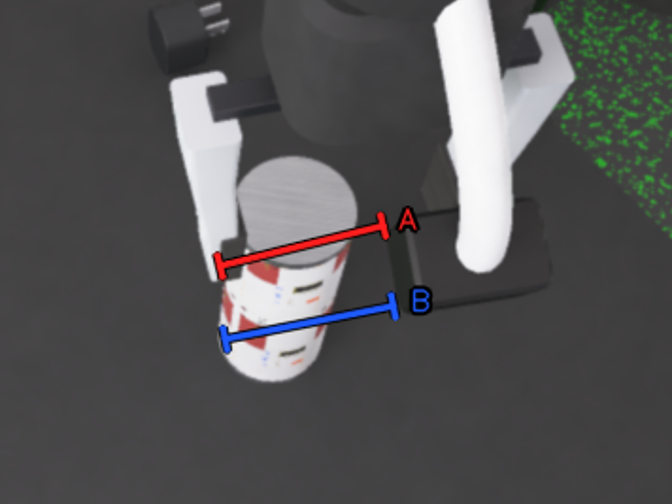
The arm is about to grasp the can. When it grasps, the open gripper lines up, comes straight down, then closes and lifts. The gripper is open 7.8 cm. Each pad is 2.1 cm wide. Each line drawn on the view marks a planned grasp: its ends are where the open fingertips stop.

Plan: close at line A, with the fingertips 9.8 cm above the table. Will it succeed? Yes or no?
Yes
